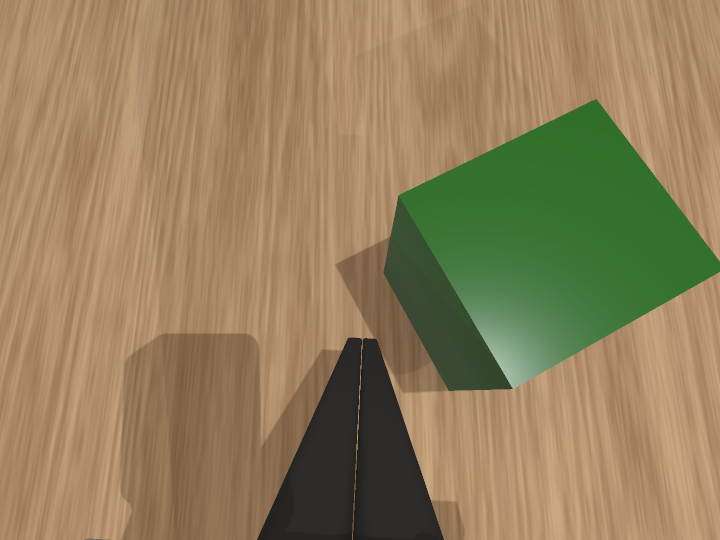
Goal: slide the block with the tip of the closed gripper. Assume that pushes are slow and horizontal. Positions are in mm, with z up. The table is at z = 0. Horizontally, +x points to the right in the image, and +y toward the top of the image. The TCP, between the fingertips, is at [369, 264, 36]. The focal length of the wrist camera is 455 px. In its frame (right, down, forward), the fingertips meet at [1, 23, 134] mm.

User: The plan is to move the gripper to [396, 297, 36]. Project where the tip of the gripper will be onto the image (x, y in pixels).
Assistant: [449, 241]

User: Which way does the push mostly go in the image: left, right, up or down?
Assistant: up

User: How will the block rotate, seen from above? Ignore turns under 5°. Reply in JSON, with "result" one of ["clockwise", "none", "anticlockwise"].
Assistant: {"result": "clockwise"}

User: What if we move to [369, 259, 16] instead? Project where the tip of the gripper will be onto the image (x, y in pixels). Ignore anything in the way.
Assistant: [361, 367]
